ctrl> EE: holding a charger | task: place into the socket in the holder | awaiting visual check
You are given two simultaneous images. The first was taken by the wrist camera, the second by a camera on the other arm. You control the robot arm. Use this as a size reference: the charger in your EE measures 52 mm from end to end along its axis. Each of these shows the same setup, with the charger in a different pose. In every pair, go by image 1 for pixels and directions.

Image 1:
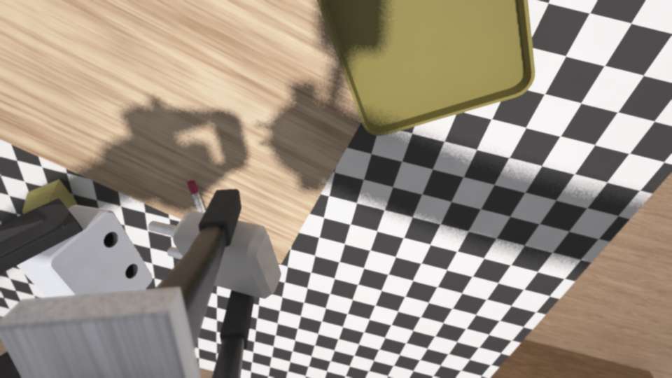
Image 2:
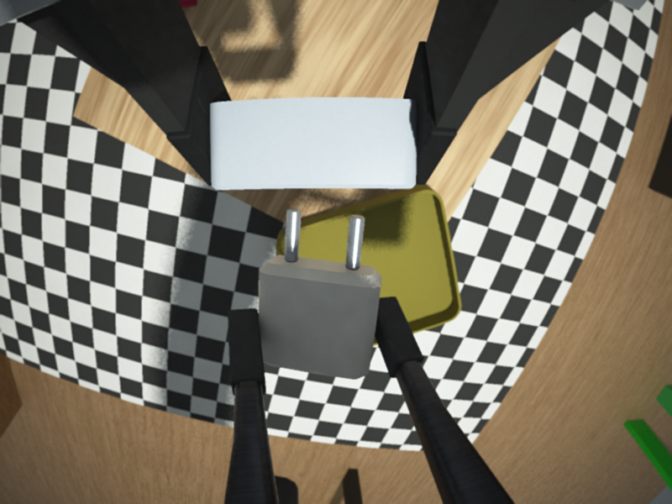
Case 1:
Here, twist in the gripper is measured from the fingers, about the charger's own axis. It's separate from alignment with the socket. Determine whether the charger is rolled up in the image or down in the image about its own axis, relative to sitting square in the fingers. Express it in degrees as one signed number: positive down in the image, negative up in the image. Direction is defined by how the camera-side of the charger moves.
+23.0
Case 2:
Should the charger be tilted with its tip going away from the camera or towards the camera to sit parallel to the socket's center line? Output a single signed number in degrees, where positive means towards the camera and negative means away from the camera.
-3.6
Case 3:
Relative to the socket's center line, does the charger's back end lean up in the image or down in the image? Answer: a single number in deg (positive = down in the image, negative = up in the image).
+2.9
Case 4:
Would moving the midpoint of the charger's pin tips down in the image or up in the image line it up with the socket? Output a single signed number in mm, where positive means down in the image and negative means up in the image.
+9.8
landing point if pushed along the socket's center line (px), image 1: x=141, y=235

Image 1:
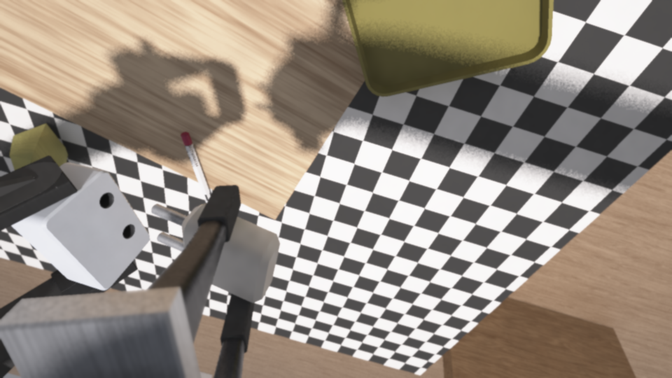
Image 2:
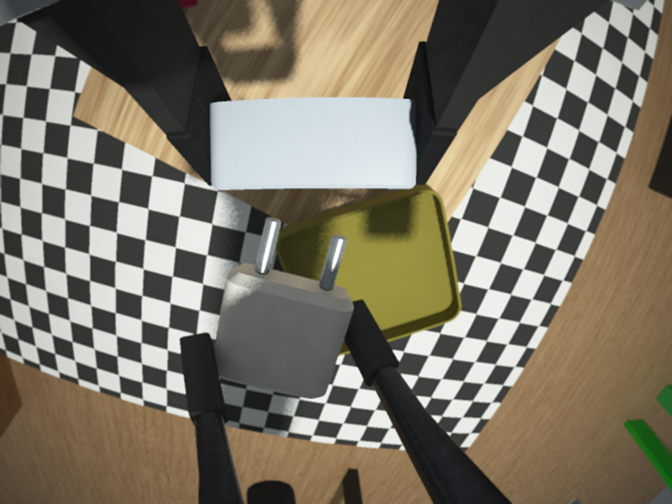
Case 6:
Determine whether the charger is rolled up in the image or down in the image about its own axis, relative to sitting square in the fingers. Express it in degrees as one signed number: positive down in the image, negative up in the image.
+17.7
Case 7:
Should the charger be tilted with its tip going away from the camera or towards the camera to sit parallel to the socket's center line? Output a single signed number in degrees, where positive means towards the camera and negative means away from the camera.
-12.9
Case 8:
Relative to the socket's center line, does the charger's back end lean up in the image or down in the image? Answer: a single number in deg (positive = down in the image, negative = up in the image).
+8.9
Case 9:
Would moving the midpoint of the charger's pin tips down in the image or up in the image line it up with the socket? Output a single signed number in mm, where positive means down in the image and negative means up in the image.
+1.4
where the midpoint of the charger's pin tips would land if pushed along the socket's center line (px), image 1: x=130, y=216
